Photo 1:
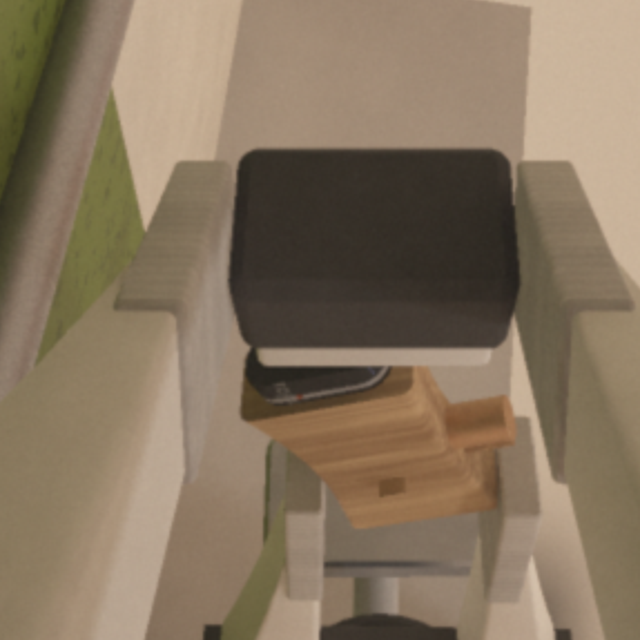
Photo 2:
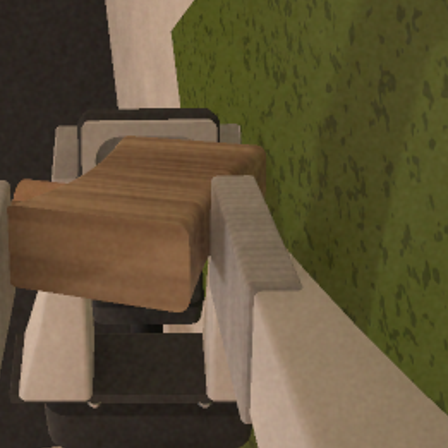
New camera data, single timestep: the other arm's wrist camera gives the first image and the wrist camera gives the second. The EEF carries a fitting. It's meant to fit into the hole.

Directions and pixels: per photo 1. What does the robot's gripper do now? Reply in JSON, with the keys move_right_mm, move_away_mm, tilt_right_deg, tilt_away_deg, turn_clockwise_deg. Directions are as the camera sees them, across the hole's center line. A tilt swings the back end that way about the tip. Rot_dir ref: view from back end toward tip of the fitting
{"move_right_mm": 9.5, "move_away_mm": -3.0, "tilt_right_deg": -20, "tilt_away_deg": 9, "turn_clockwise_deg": -1}
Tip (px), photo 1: (309, 350)
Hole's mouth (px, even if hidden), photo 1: (374, 303)
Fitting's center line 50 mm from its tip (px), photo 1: (419, 479)
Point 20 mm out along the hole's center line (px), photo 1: (374, 359)
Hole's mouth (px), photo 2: (149, 161)
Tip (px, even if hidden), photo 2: (200, 164)
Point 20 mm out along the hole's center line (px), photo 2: (150, 174)
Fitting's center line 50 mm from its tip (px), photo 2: (98, 251)
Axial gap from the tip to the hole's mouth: 22 mm
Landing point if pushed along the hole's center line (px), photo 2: (193, 150)
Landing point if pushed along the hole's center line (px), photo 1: (301, 287)
